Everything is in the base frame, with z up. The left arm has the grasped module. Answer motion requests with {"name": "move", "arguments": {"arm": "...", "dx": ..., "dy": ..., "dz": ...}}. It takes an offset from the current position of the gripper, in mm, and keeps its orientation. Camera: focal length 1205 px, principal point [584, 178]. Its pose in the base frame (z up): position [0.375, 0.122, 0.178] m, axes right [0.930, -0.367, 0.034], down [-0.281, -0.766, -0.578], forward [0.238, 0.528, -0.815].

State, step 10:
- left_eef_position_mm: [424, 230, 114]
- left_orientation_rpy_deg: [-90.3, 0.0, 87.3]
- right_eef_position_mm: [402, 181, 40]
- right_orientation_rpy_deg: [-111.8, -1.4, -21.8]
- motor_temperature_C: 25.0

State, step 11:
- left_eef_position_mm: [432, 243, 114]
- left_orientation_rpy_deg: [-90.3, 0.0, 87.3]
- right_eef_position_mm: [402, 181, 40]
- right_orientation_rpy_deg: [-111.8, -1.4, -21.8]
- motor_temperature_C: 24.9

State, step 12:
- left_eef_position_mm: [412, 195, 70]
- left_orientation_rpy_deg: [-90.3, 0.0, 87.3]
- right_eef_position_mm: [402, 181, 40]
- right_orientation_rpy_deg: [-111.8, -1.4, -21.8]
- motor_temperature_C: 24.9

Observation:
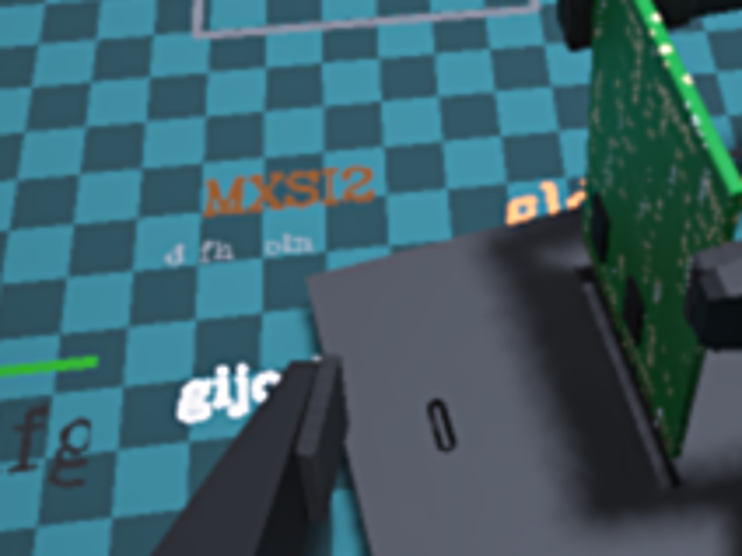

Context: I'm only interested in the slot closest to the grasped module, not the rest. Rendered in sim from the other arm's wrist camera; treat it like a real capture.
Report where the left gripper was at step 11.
[432, 243, 114]

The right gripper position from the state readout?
[402, 181, 40]

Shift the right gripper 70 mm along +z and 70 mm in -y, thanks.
{"name": "move", "arguments": {"arm": "right", "dx": 0, "dy": -70, "dz": 70}}

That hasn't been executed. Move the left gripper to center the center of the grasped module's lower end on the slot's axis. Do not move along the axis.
{"name": "move", "arguments": {"arm": "left", "dx": 0, "dy": 0, "dz": 0}}

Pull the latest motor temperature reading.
24.9 C
